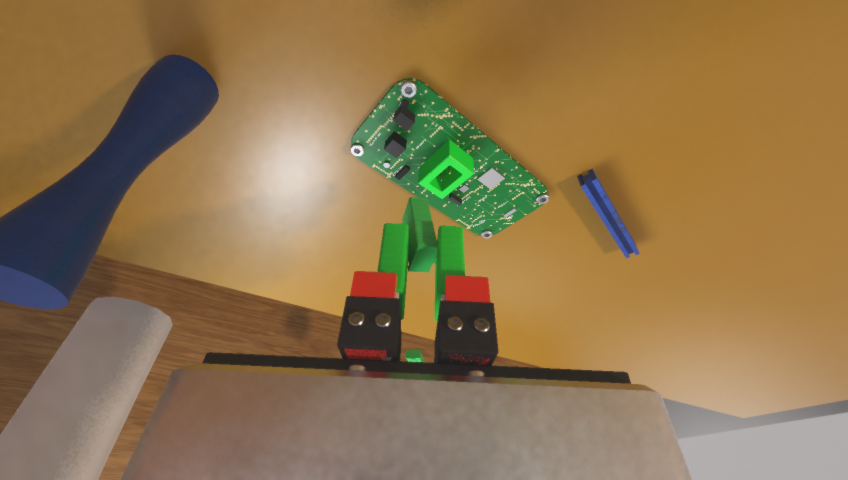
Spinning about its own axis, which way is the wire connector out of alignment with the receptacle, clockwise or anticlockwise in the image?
It's out anticlockwise.
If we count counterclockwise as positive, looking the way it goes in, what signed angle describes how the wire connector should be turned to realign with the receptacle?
-25°
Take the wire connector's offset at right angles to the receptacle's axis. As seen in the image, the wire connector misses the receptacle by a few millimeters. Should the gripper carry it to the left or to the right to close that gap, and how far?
To the right, 14.2 mm
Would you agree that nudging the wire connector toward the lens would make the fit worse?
Yes
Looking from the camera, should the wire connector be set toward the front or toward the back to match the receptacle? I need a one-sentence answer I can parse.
It should be set toward the back.
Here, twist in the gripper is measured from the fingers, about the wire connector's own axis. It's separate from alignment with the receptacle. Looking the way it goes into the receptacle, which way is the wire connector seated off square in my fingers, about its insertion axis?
Clockwise
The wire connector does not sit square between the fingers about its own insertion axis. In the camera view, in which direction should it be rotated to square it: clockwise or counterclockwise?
Counterclockwise
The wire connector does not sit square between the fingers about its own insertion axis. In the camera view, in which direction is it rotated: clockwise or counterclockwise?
Clockwise
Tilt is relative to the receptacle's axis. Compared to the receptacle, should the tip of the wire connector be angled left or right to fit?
Right.
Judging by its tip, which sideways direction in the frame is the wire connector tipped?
Left
